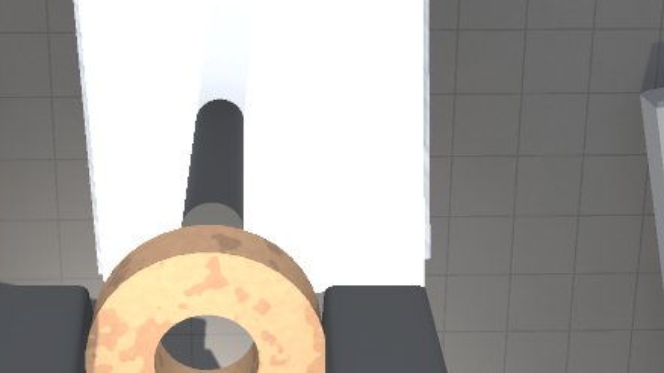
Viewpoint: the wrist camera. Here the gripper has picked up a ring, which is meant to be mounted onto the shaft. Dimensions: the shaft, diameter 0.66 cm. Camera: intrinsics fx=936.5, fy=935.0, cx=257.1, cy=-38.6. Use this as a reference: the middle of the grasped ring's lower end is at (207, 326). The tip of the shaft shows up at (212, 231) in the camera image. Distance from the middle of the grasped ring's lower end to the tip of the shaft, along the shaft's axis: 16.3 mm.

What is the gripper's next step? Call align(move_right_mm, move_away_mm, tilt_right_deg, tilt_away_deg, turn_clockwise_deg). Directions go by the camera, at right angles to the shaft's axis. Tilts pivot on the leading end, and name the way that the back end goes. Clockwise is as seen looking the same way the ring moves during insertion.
align(-0.1, -0.1, -1, 0, 0)
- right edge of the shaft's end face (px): (243, 233)
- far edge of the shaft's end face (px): (210, 259)
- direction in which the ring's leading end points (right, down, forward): [-0.04, -0.22, 0.97]
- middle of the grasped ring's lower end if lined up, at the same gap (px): (205, 325)
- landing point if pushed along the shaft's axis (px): (213, 232)
